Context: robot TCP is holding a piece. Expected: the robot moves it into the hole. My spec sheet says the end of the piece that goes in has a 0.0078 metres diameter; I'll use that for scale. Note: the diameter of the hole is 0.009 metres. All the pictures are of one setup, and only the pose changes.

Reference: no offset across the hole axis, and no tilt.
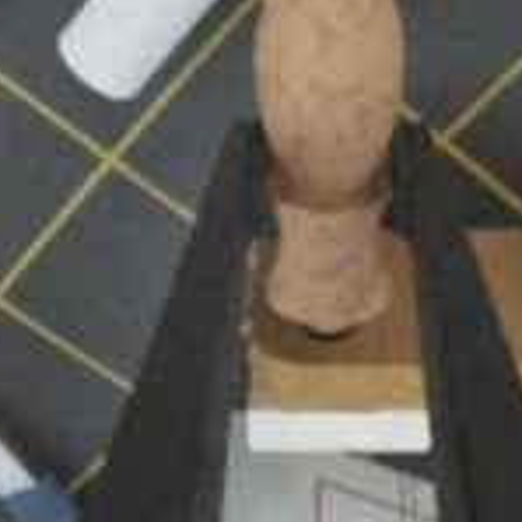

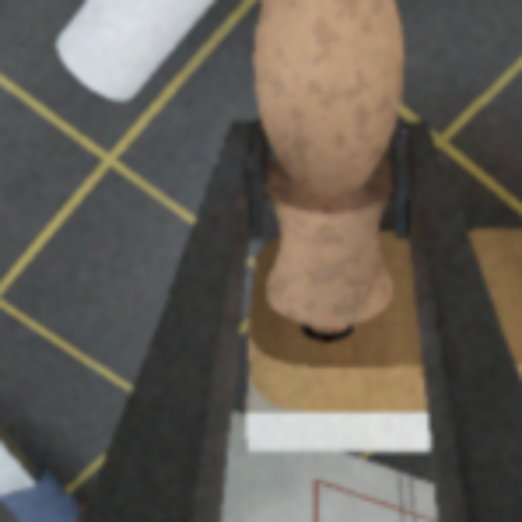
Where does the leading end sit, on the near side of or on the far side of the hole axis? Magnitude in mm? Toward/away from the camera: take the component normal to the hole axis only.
0.2 mm to the far side
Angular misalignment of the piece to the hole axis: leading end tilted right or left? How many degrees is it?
0°
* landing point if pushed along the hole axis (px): (329, 325)
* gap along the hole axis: 1.5 mm

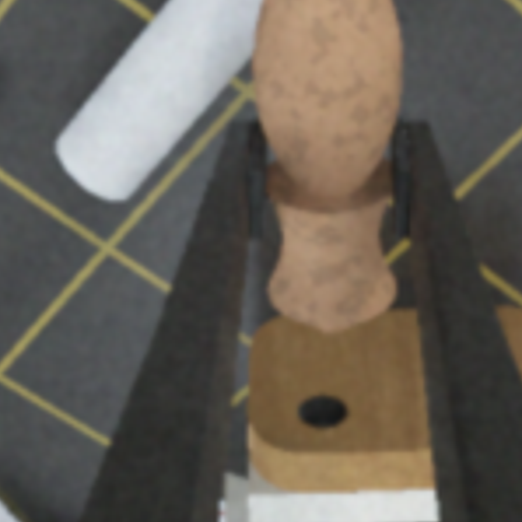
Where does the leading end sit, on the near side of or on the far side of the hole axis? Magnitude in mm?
0.9 mm to the far side
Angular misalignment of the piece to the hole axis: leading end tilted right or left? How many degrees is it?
1° right
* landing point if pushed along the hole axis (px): (332, 407)
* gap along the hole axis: 20.0 mm

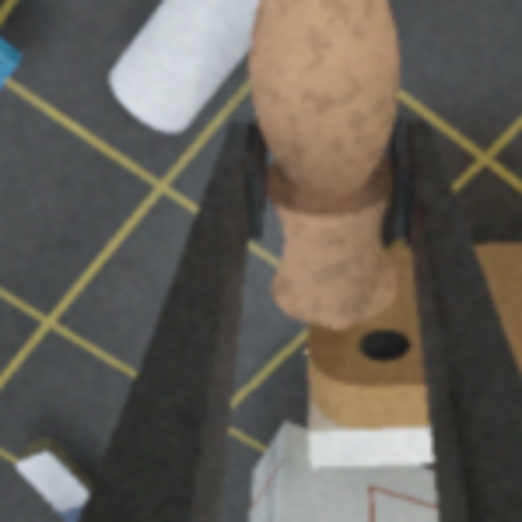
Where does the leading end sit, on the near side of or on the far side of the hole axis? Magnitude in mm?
1.0 mm to the near side
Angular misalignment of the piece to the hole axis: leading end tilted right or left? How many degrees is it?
0°
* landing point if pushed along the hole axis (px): (337, 349)
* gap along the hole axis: 7.8 mm

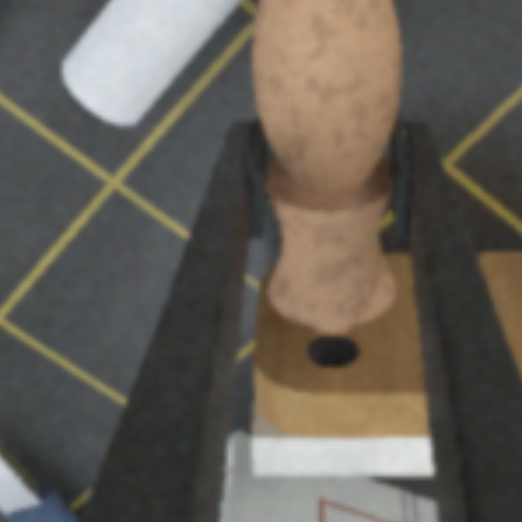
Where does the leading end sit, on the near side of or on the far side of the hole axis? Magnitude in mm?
1.7 mm to the far side
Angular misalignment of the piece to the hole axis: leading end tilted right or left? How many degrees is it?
1° right
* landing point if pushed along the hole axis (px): (332, 344)
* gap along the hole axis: 5.2 mm

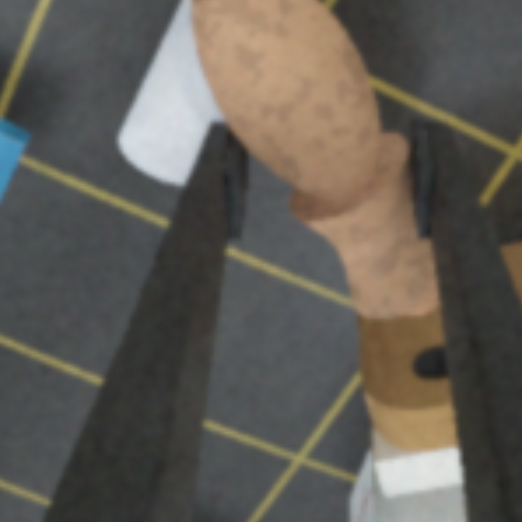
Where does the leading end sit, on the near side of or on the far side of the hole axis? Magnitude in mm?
4.0 mm to the far side
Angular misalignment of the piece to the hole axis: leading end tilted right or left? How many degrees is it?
15° right
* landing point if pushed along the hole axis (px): (435, 347)
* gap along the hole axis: 10.4 mm

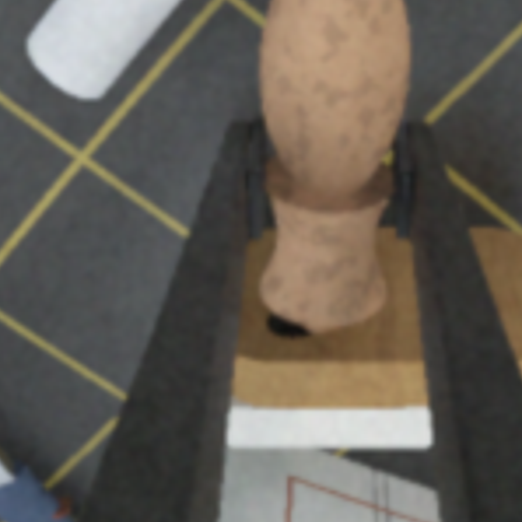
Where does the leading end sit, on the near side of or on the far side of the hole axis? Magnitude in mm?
1.5 mm to the near side
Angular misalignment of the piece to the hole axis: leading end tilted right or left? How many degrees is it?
3° left
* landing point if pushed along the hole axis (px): (321, 327)
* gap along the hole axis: 1.8 mm

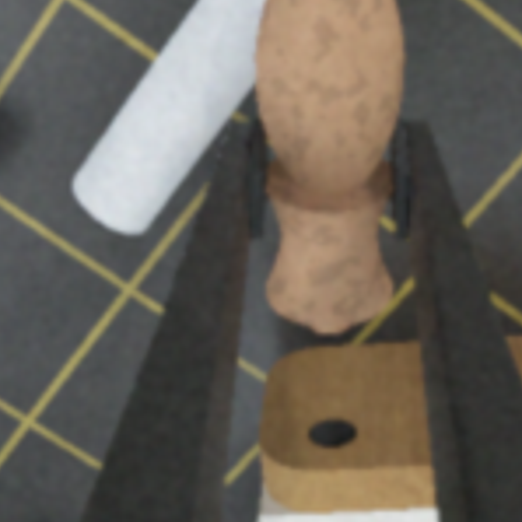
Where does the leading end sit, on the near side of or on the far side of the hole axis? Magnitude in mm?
1.6 mm to the near side
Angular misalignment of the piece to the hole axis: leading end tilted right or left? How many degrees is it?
4° left
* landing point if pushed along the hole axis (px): (339, 438)
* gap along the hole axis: 24.4 mm
